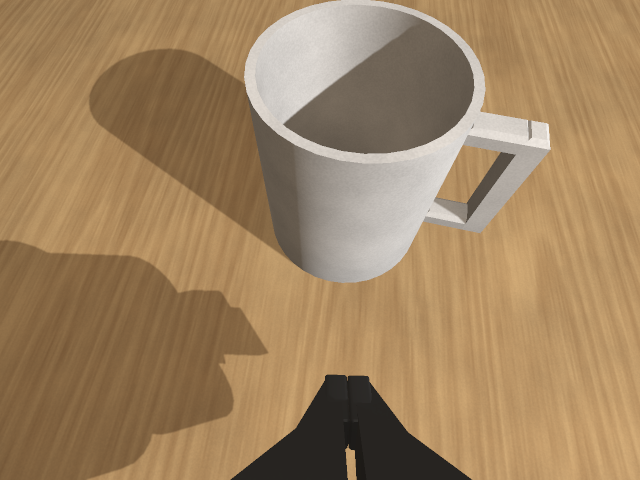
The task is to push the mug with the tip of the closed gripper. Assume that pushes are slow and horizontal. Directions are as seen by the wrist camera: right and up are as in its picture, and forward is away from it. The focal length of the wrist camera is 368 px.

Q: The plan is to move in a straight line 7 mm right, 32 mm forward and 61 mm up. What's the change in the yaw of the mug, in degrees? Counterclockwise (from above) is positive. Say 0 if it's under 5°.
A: 0

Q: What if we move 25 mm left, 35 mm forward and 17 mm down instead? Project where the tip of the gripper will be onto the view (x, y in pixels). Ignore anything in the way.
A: [281, 393]

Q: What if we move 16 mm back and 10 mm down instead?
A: [350, 445]

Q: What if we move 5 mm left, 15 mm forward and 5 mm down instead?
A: [329, 384]

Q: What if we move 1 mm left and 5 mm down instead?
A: [342, 402]

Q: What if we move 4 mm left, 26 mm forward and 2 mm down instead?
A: [330, 368]

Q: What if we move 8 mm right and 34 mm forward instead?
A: [358, 355]

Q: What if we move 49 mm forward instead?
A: [338, 345]
